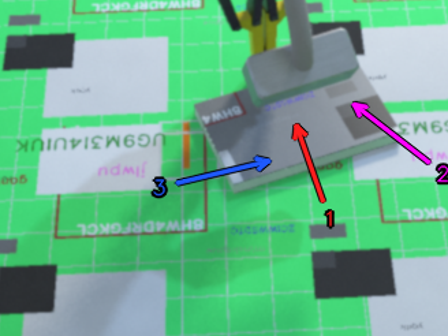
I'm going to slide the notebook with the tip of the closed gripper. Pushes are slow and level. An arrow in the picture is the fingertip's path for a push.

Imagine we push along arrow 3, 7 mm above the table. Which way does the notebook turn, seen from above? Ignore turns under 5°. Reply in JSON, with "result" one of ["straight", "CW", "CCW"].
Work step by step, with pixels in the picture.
The push goes from (177, 182) to (268, 161).
In the picture, it goes mostly right.
The center of mass is at (296, 122).
The push's line passes below the center of mass.
Pushing right, below the center of mass, turns it counterclockwise.
Answer: {"result": "CCW"}
